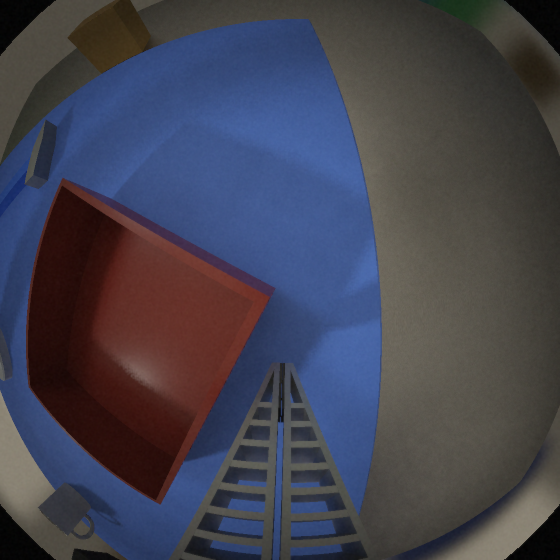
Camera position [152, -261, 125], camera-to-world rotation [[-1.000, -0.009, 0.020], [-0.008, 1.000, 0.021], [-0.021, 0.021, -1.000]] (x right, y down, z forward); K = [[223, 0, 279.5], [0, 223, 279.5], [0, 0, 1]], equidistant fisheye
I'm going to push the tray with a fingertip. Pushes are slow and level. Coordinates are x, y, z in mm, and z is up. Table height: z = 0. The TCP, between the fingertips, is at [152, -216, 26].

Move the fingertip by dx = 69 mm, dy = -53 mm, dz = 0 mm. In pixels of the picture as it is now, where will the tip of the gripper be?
[147, 260]

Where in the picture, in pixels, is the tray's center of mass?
[117, 351]

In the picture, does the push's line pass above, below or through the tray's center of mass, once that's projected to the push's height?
Above it

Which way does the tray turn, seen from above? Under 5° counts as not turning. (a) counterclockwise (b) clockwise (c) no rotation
a

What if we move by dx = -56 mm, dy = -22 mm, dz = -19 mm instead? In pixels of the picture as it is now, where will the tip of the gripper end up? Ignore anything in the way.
[381, 318]

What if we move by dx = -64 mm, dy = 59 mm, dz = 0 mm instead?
[385, 447]

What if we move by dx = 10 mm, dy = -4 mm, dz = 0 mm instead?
[261, 362]

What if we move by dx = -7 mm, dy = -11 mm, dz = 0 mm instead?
[297, 350]

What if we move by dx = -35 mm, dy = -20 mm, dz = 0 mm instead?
[357, 330]

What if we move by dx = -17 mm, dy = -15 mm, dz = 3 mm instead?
[320, 344]
